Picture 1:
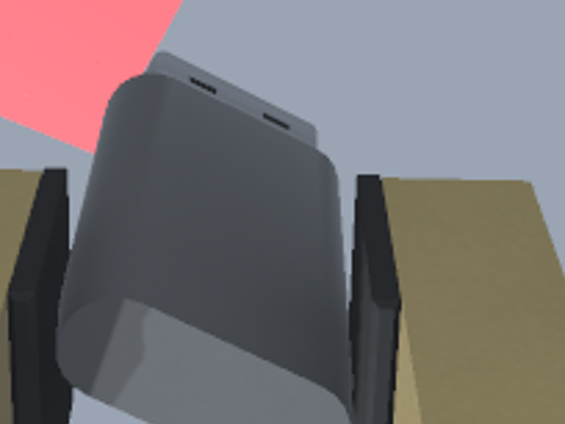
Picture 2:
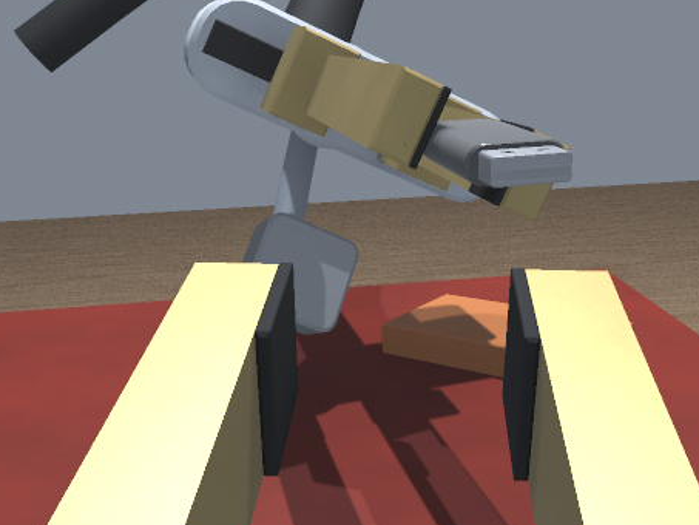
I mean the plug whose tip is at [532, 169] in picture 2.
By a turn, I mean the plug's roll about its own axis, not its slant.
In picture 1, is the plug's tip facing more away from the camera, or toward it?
away
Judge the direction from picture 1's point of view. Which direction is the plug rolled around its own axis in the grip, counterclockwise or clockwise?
clockwise
